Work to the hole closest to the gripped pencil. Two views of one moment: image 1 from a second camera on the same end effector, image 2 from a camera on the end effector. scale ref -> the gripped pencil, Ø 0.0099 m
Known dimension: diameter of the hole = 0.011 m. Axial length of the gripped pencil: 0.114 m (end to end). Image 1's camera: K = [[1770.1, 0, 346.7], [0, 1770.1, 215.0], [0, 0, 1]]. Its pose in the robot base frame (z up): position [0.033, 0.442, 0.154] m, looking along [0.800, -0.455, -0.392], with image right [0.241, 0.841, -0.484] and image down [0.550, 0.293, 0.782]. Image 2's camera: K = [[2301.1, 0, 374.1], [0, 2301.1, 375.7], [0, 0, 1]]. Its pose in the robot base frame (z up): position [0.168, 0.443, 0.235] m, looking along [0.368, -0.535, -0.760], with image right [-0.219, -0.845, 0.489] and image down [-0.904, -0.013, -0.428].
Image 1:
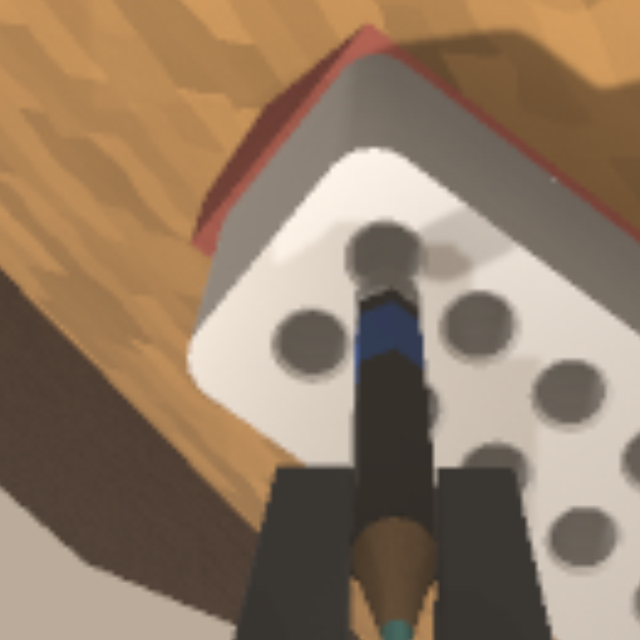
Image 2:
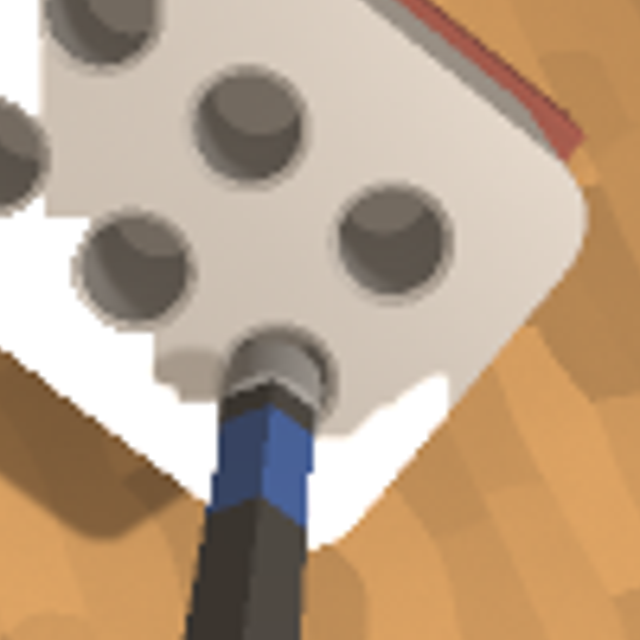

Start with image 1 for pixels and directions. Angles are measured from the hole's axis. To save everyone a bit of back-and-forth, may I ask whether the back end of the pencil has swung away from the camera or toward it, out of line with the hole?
Toward
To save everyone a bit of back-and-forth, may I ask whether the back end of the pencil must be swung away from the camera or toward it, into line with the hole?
Away
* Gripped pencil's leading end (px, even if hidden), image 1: (387, 298)
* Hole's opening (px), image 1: (386, 259)
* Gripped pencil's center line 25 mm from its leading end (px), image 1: (388, 350)
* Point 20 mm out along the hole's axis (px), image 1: (385, 309)
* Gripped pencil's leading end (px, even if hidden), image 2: (272, 385)
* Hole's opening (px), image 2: (277, 383)
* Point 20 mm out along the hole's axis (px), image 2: (271, 432)
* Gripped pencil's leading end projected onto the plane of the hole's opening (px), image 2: (275, 362)
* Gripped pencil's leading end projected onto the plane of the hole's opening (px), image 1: (387, 272)
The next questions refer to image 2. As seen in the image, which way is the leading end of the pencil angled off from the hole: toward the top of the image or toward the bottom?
top
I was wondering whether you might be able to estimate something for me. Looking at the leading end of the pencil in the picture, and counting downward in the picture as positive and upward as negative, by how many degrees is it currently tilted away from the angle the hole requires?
-6.6°
